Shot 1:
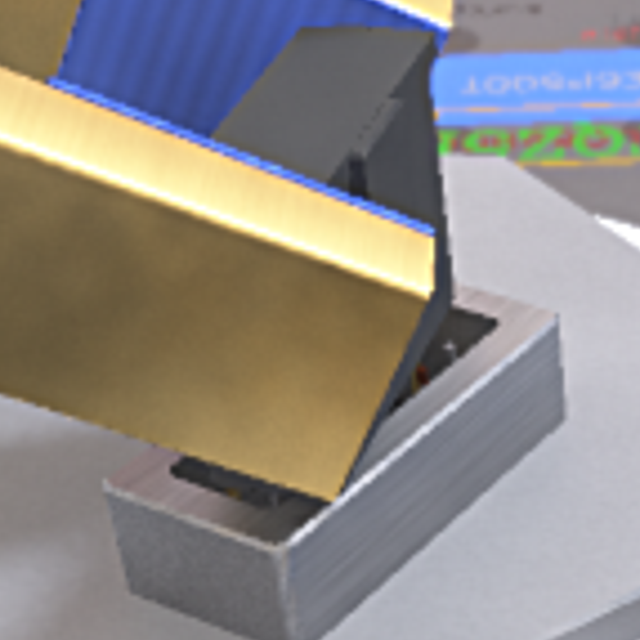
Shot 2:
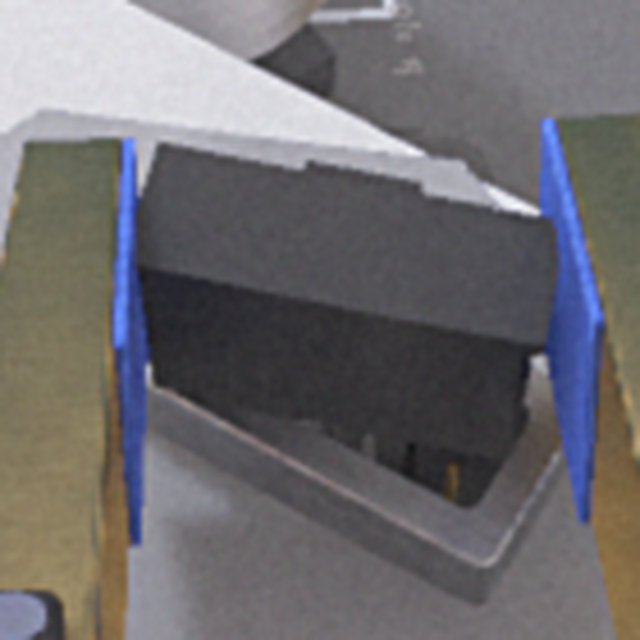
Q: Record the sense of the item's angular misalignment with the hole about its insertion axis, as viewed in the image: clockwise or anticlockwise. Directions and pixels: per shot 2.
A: anticlockwise

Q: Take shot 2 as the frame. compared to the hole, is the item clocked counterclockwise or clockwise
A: counterclockwise

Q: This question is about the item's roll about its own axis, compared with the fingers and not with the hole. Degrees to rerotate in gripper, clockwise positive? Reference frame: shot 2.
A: -16°
